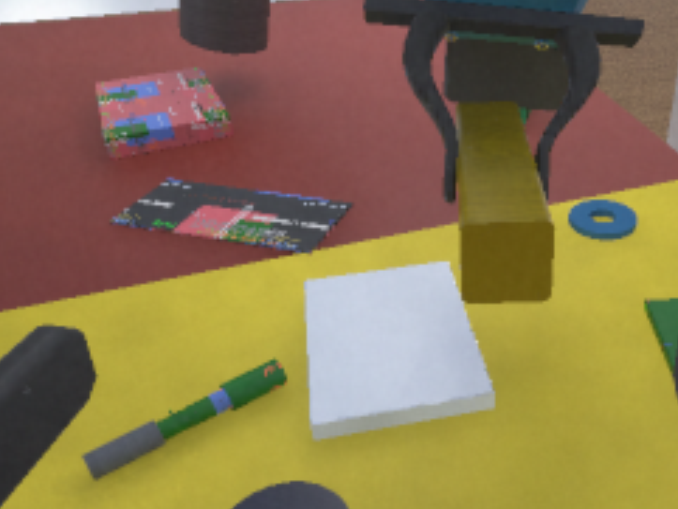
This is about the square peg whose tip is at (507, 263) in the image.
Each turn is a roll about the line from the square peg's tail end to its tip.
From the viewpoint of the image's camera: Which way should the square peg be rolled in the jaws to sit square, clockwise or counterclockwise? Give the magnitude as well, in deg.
7 degrees clockwise
